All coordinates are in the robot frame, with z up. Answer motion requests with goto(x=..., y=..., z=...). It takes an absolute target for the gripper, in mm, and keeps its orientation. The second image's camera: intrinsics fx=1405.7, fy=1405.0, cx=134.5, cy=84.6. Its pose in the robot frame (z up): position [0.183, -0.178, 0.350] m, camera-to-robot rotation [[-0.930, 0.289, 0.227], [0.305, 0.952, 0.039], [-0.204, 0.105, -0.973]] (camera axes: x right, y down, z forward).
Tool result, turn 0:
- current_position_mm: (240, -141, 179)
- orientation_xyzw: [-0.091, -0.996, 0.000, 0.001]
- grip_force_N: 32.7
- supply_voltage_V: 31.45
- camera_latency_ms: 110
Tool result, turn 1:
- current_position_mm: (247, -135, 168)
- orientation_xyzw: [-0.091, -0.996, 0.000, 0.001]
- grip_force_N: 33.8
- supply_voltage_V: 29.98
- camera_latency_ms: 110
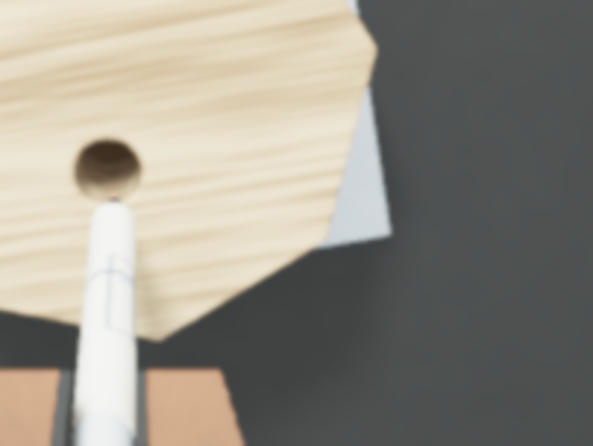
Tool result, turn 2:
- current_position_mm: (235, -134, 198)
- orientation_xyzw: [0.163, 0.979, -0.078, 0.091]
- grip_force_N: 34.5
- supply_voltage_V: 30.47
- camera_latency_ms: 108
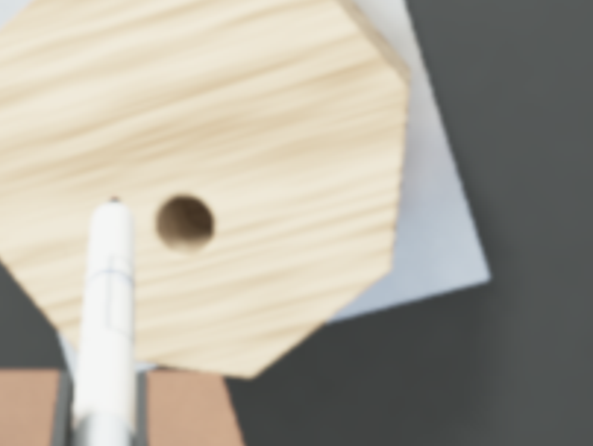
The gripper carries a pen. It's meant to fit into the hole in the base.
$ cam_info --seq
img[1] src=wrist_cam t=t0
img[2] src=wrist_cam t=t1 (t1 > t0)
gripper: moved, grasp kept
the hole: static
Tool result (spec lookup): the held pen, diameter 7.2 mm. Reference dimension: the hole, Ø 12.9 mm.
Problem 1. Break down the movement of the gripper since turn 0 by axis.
(-5, 7, 19)
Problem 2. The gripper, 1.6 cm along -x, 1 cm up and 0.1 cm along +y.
goto(x=219, y=-133, z=208)
